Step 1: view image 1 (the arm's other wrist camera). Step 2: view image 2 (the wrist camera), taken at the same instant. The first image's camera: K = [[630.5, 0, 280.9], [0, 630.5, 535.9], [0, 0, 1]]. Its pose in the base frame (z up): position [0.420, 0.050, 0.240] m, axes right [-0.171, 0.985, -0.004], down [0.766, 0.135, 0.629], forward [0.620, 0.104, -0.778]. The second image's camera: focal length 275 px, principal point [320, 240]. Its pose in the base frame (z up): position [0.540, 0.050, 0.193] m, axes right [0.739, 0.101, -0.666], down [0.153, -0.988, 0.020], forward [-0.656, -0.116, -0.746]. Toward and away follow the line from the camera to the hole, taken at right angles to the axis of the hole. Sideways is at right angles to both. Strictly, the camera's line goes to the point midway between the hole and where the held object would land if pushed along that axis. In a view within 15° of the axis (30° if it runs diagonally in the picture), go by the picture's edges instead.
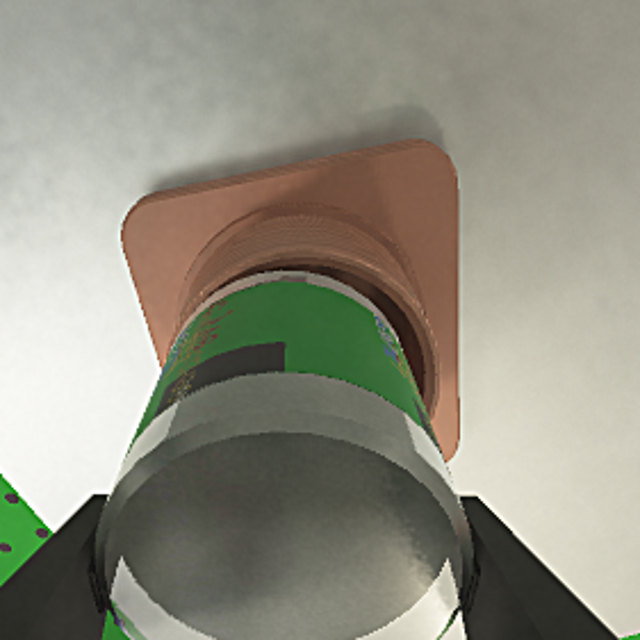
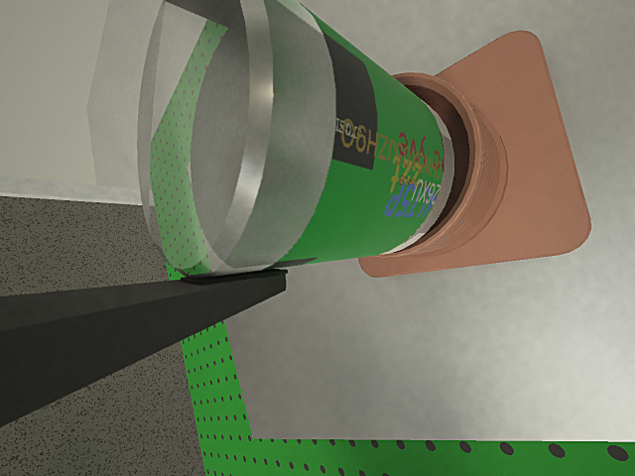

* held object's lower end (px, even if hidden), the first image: [286, 393]
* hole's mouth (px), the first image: [301, 396]
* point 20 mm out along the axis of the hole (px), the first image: [303, 439]
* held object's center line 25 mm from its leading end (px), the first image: [285, 445]
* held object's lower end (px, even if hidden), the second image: [375, 178]
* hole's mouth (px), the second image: [379, 168]
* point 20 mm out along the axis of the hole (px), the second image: [347, 157]
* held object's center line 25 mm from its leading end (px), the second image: [330, 167]
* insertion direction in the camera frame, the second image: [0.67, -0.02, 0.75]
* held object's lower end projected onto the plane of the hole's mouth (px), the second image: [377, 178]
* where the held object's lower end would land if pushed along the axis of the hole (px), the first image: [286, 391]
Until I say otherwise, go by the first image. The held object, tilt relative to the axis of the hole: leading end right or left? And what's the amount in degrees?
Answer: 1° right
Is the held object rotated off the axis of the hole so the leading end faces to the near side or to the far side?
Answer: far side
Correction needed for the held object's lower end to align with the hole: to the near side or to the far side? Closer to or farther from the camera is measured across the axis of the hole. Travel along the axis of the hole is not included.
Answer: far side
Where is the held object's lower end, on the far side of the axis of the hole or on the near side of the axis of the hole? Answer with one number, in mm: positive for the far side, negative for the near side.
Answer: -1.4
